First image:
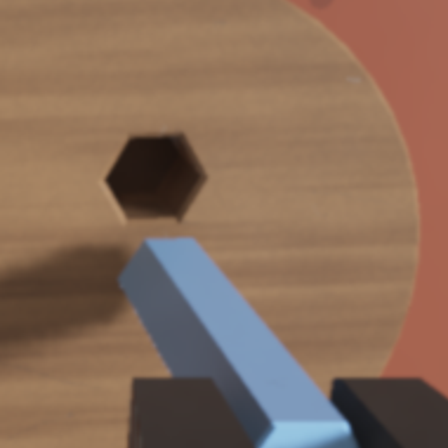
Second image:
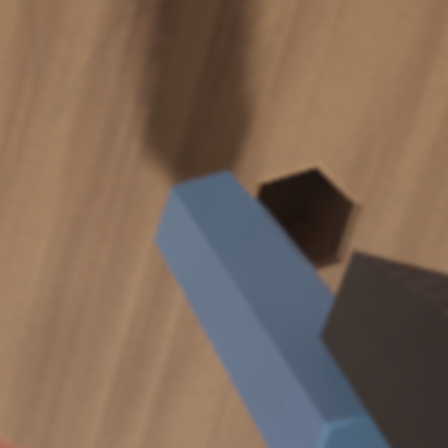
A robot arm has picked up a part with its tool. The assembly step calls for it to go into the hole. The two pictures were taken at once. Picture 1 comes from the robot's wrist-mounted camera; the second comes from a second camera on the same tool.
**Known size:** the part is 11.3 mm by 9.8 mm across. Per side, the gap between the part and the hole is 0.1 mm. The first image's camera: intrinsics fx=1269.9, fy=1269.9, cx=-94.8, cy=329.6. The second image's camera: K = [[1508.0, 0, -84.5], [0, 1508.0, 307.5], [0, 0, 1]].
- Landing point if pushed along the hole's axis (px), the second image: x=199, y=207

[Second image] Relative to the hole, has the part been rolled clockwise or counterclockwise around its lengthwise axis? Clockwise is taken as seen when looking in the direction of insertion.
Clockwise
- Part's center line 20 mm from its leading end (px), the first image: x=205, y=336

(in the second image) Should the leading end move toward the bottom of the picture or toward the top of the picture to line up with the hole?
Down

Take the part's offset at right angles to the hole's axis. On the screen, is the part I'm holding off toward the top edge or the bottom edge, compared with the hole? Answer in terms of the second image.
top

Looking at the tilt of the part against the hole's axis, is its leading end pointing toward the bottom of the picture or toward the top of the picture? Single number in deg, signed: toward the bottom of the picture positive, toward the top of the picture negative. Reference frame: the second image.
0
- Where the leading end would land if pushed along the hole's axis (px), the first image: x=156, y=264
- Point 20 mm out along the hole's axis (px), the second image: x=355, y=290
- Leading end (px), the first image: x=165, y=278
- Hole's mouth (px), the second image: x=300, y=221
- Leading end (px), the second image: x=209, y=223
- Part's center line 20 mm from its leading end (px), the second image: x=258, y=297
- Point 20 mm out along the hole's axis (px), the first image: x=190, y=227
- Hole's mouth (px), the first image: x=153, y=179
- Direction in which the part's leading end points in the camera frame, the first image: [-0.01, -0.34, 0.94]

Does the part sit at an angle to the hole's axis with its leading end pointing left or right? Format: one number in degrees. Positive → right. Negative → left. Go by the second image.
-1
